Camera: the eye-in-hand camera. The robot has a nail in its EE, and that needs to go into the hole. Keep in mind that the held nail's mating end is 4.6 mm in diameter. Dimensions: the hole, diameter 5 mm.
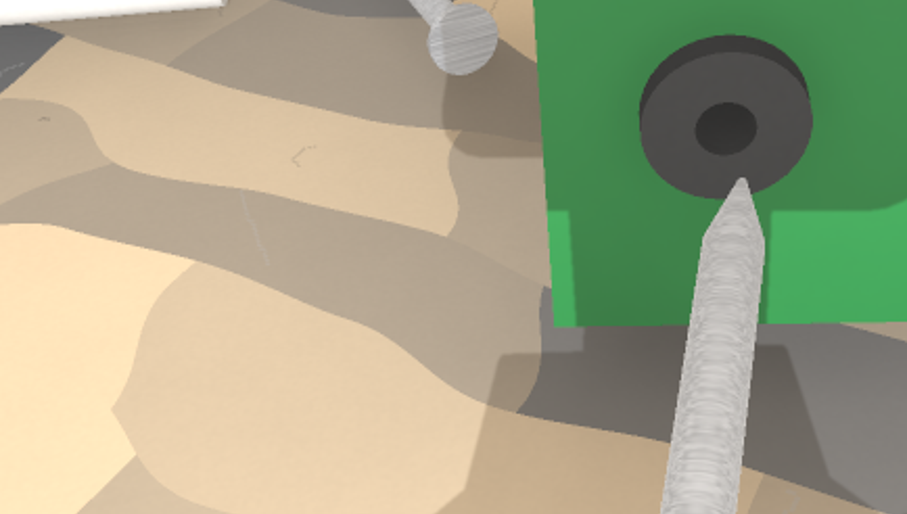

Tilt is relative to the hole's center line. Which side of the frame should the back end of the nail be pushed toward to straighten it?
Right
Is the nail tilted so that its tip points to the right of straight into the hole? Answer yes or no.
yes
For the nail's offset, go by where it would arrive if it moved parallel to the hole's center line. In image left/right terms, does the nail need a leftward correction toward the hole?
Yes
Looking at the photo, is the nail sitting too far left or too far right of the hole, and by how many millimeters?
Too far right, 1 mm
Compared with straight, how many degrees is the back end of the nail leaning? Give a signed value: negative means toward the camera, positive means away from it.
+5°
